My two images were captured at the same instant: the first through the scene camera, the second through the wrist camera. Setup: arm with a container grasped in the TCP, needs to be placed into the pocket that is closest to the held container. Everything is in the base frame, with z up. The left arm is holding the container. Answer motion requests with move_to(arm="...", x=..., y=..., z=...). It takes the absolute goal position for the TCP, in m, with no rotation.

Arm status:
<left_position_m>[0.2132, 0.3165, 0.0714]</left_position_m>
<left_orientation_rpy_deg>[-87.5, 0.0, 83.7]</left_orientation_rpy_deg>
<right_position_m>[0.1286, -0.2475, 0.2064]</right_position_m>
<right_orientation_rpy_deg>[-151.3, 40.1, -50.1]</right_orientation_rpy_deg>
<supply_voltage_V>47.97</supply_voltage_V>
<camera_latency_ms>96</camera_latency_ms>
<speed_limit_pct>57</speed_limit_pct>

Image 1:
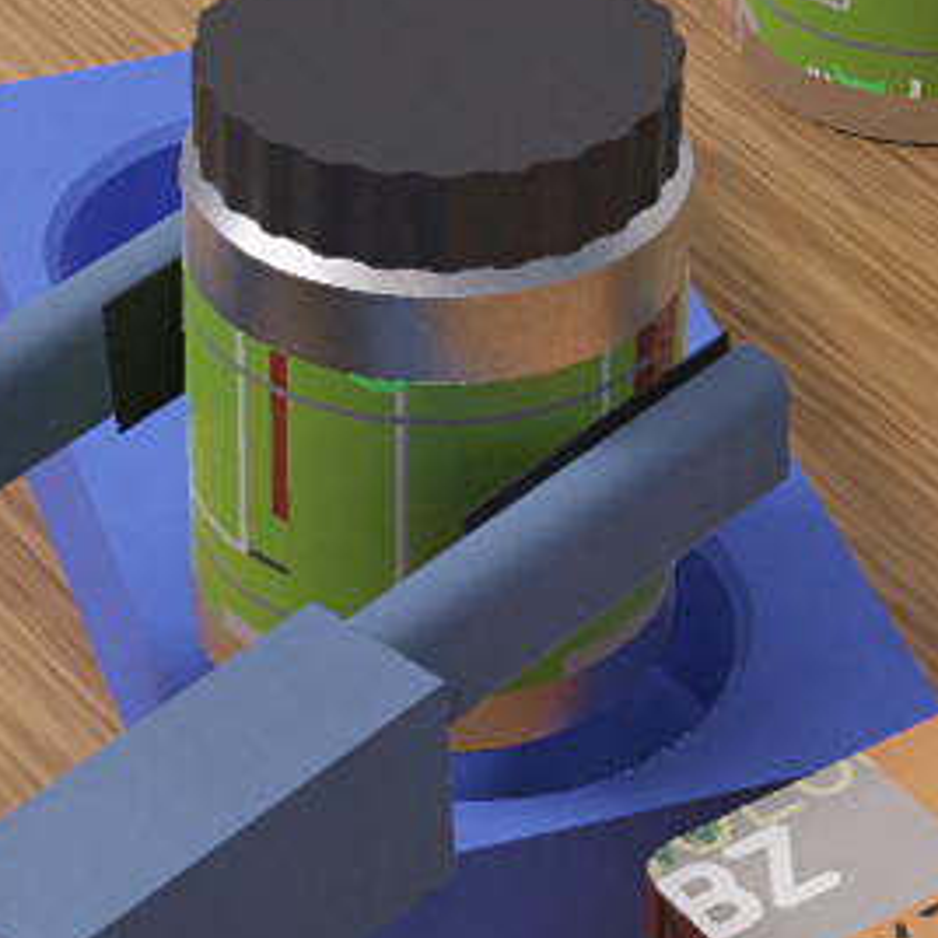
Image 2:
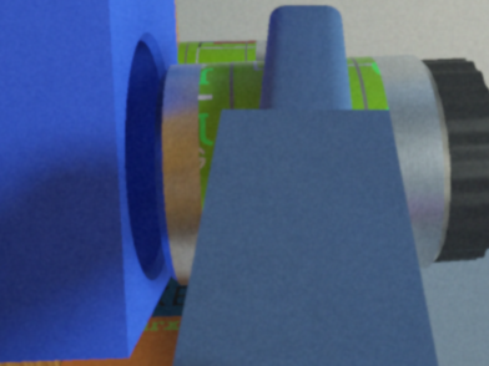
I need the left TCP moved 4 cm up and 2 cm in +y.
move_to(arm="left", x=0.2132, y=0.3365, z=0.1114)
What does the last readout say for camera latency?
96 ms
